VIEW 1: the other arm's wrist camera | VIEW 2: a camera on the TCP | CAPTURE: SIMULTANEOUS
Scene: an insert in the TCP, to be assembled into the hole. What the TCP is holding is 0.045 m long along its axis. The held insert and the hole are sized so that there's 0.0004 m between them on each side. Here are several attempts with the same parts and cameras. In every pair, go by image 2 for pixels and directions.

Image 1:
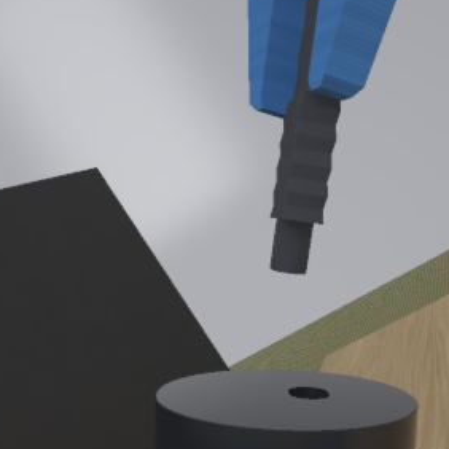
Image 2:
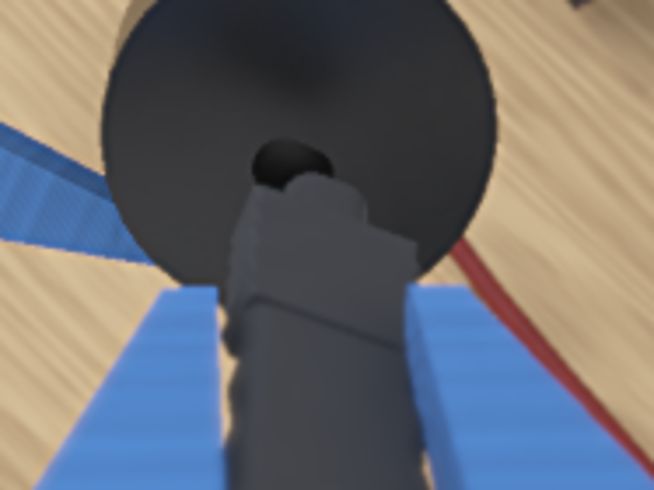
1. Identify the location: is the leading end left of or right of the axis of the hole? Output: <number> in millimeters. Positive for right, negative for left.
1.6
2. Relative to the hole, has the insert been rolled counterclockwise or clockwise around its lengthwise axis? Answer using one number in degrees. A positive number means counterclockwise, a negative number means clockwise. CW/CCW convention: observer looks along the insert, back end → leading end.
4.5
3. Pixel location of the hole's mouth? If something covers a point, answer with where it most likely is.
(293, 172)
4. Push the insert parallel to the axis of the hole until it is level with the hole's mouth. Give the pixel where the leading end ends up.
(307, 136)

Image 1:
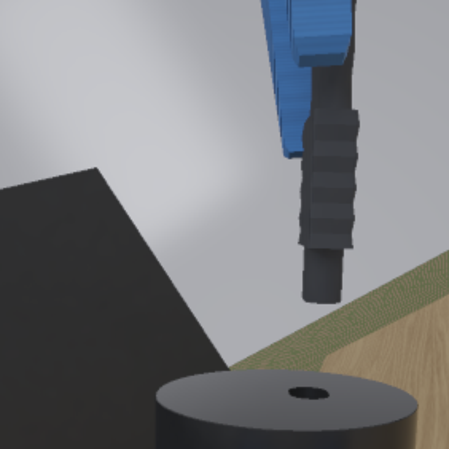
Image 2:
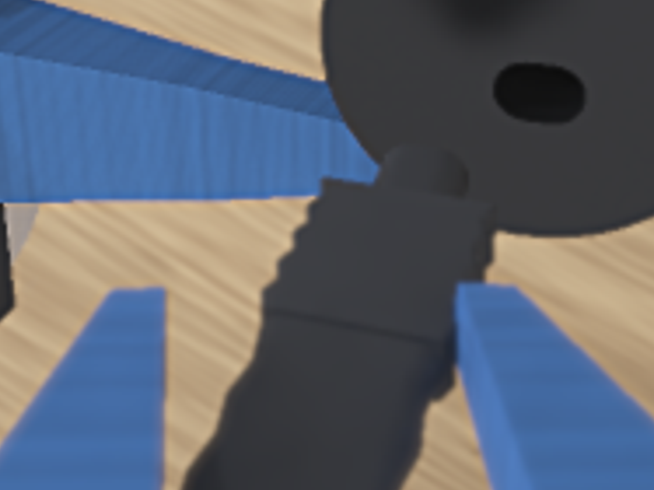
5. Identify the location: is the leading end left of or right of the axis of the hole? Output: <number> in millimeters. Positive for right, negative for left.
-5.8
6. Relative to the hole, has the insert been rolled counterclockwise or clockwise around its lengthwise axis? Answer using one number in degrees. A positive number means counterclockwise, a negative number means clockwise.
0.0
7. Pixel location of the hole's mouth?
(539, 93)
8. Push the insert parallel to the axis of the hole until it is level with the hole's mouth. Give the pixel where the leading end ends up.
(455, 86)

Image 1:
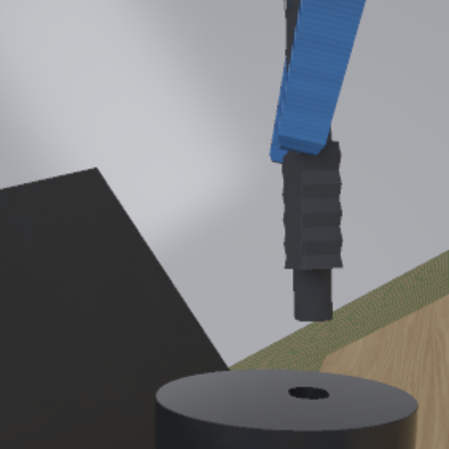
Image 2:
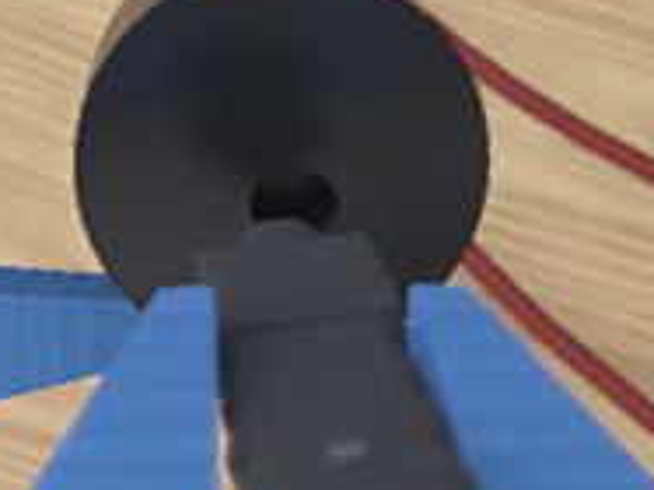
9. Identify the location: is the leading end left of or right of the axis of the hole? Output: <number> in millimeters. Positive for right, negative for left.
-1.8
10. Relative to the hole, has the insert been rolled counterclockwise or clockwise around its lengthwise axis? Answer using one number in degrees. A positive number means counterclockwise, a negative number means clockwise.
5.9
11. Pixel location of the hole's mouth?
(293, 204)
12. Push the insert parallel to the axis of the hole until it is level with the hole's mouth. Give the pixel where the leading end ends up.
(268, 203)

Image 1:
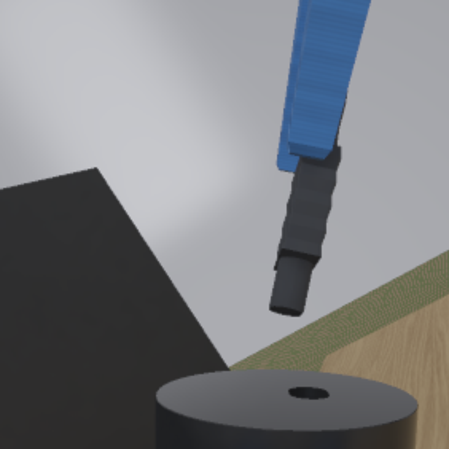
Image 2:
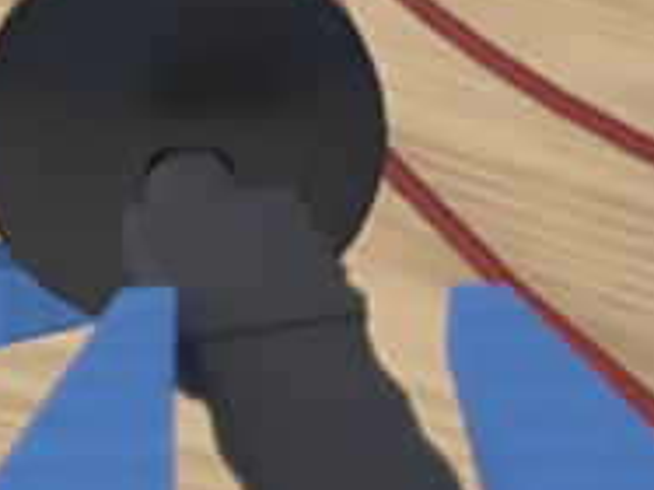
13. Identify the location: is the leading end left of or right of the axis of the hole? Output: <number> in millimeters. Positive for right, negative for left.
-0.2
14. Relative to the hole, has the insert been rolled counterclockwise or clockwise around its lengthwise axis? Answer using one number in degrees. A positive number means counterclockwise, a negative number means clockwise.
0.0
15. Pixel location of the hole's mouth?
(189, 176)
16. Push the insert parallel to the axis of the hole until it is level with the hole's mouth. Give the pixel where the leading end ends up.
(187, 135)

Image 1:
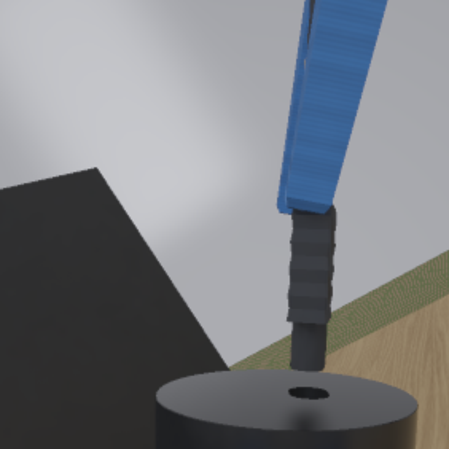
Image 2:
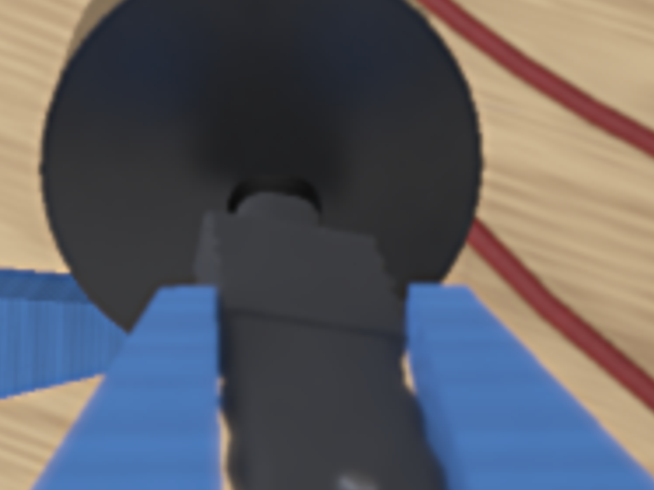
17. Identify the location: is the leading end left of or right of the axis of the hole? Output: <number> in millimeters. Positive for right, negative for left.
0.1
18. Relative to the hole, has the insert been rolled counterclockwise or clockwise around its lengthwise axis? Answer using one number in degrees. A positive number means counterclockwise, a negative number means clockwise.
-11.2
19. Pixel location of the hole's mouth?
(274, 208)
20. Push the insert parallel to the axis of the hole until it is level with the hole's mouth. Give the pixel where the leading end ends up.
(274, 205)
